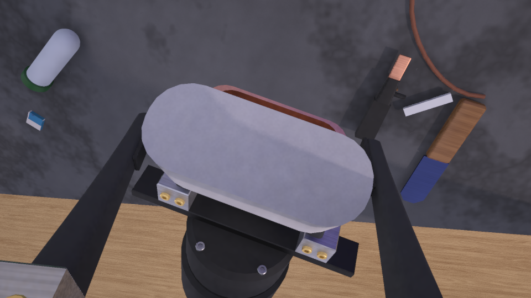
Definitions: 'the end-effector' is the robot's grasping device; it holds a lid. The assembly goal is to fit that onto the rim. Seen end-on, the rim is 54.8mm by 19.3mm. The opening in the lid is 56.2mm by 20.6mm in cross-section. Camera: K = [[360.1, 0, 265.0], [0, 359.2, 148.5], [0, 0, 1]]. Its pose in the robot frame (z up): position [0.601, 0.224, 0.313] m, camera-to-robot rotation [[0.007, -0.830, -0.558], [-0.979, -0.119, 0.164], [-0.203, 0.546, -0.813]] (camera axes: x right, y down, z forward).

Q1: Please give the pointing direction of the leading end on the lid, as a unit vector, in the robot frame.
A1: [-0.77, 0.18, -0.61]

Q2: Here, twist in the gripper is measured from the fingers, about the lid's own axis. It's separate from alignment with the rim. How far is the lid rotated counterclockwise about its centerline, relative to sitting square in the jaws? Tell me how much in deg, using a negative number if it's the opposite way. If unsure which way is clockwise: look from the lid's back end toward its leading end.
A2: -14

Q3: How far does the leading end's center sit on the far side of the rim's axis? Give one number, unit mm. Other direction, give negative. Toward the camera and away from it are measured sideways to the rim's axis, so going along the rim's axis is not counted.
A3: -20

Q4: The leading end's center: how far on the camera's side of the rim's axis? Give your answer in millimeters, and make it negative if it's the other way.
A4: 20

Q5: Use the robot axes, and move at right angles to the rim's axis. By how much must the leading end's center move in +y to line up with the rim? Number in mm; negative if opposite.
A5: -3

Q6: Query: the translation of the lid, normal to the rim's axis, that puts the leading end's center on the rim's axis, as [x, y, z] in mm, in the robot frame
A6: [11.7, -3.2, -15.7]
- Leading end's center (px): x=255, y=173
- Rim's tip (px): x=272, y=126
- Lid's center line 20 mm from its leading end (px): x=256, y=156
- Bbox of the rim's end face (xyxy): [198, 85, 347, 170]
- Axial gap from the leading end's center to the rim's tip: 9 mm
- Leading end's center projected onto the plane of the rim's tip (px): x=254, y=178
